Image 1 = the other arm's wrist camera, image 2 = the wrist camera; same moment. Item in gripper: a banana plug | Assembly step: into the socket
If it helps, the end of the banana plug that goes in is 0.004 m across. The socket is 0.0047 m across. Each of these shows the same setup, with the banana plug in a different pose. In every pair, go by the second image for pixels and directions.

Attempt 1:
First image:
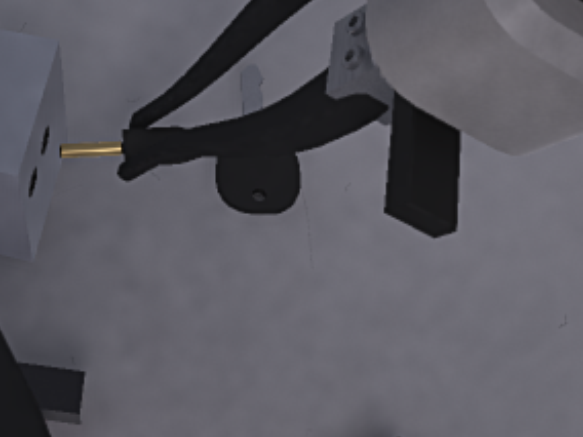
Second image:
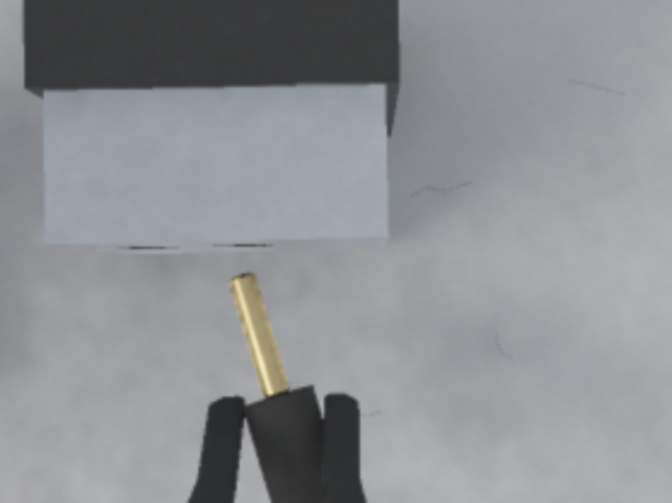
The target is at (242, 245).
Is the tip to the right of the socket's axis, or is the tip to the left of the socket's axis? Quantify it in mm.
0.3 mm left
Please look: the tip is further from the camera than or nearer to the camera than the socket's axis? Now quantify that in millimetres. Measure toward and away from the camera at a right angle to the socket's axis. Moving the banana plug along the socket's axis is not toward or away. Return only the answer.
3.4 mm further
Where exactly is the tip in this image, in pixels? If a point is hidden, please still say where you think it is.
(240, 274)
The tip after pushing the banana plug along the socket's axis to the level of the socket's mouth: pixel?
(240, 246)
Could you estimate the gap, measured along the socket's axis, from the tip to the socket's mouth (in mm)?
4.0

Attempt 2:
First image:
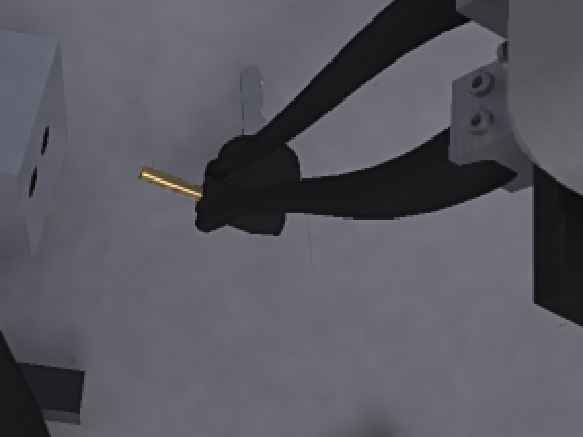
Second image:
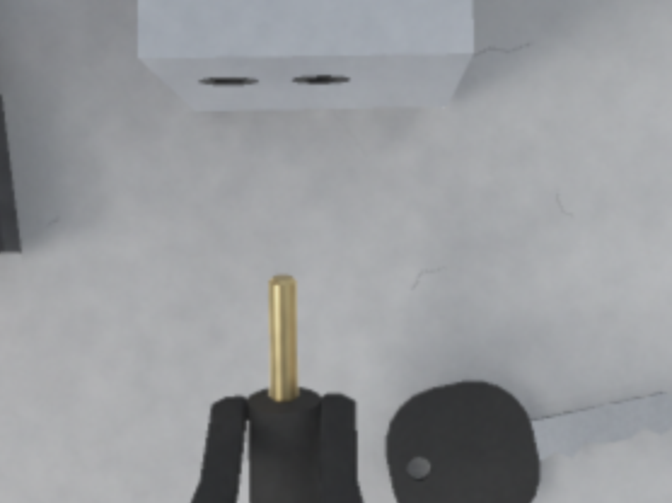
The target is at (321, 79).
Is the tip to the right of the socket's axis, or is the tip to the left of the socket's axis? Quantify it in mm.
6.0 mm left
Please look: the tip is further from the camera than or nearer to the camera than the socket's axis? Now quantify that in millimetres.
4.3 mm nearer
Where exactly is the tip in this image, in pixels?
(282, 277)
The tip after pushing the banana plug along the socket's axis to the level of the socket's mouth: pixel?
(278, 75)
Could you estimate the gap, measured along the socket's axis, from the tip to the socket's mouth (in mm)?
27.9

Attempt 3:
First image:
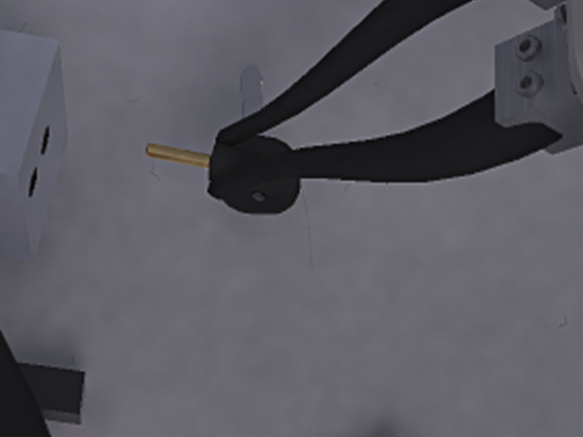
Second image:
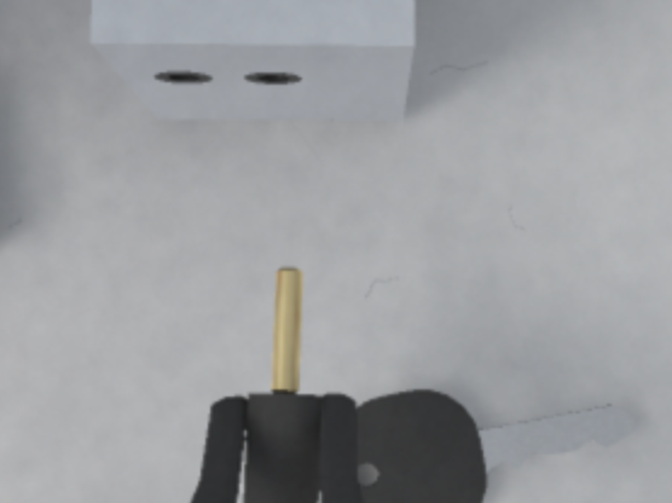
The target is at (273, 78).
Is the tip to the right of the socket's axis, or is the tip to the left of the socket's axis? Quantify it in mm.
2.7 mm right
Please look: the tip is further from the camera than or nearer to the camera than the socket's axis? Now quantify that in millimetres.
1.9 mm nearer
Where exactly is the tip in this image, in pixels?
(289, 268)
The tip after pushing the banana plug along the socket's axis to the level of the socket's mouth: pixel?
(291, 75)
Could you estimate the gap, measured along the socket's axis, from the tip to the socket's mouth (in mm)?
28.2

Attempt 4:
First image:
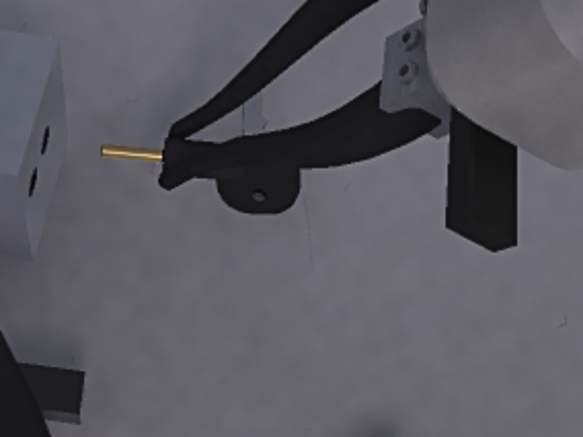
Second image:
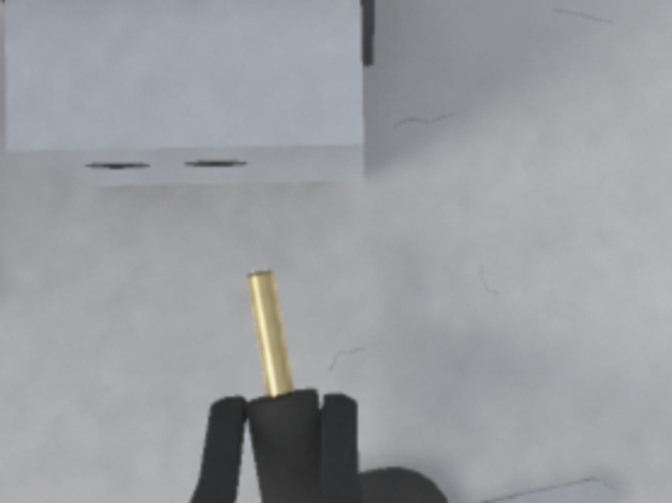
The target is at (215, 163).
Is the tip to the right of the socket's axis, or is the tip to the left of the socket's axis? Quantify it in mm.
5.7 mm right
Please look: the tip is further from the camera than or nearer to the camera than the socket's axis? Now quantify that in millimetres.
8.0 mm further
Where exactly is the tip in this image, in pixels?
(259, 271)
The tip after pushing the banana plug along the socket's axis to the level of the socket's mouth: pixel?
(257, 168)
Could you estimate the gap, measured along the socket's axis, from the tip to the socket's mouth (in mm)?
14.6
